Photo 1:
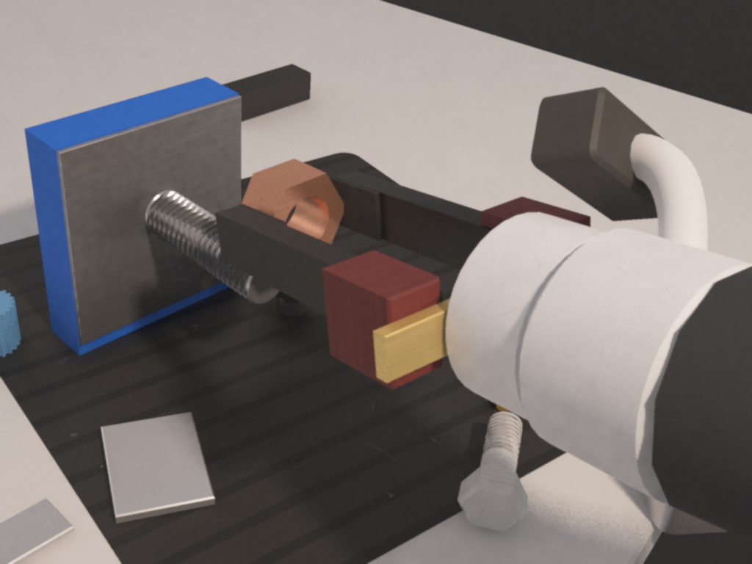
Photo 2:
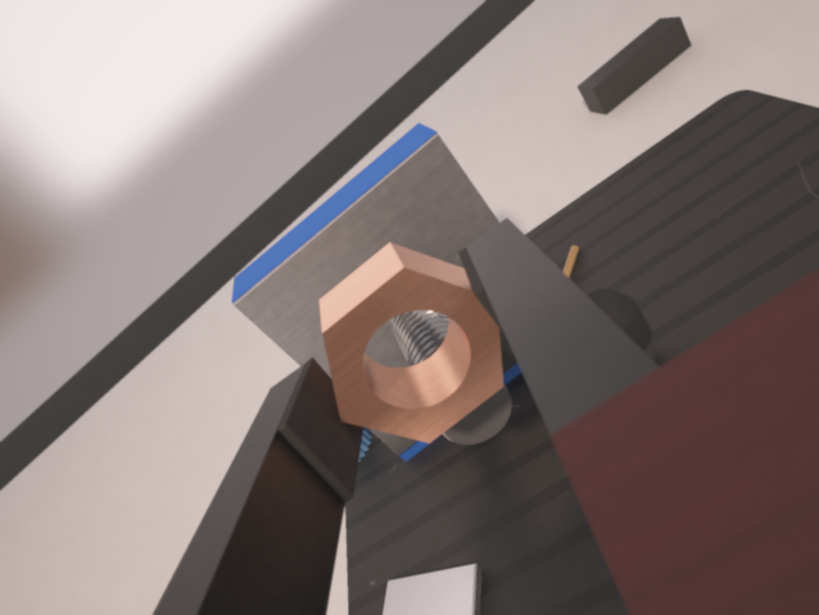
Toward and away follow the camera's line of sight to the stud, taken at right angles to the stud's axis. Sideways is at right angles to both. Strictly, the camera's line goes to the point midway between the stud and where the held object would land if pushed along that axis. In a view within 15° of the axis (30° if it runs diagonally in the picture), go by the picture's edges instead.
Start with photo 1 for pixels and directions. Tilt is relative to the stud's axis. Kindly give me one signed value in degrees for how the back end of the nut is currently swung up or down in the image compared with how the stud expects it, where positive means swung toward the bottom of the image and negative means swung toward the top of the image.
-2.8°
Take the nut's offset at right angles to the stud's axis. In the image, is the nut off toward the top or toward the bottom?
Top
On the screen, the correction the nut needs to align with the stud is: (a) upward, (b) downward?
(b) downward
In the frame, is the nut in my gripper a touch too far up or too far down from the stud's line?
up
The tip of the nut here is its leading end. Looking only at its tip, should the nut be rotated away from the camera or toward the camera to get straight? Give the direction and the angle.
Toward the camera, 4.0°
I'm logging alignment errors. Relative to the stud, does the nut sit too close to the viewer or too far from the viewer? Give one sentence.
It sits too close to the viewer.
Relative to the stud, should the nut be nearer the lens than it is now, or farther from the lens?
Farther
